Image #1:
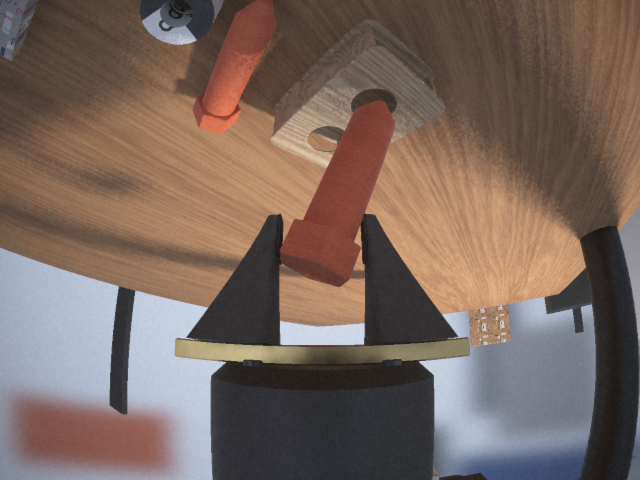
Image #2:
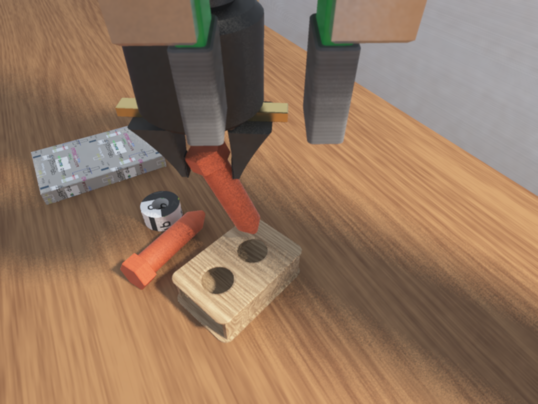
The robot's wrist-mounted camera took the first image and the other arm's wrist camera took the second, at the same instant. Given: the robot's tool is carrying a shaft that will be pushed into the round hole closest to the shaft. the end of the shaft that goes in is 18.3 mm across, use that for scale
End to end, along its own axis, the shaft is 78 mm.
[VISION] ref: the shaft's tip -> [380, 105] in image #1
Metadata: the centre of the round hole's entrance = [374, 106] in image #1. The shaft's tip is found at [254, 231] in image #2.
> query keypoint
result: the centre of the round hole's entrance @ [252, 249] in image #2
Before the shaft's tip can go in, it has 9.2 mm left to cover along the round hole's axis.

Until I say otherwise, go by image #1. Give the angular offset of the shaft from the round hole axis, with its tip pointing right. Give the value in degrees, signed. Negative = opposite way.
+21
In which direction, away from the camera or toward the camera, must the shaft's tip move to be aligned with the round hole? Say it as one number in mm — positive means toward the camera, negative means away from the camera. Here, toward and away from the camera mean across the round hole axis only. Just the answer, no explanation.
-9
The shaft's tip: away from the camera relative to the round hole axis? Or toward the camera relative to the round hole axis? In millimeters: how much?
9 mm toward
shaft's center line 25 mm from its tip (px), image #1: [363, 145]
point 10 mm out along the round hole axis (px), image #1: [376, 121]
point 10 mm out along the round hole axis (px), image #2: [252, 240]
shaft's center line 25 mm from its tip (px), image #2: [239, 207]
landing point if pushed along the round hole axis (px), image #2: [254, 239]
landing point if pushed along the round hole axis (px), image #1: [378, 91]
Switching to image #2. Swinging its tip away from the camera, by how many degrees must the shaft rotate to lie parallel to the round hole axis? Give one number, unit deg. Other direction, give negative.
+2
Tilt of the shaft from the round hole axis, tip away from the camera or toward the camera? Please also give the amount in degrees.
2 degrees toward
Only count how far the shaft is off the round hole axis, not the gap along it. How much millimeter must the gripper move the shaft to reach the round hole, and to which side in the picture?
2 mm to the left
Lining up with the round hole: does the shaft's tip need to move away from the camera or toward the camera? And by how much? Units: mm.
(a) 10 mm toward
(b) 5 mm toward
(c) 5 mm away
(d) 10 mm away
a
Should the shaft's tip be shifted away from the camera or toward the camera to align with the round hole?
toward
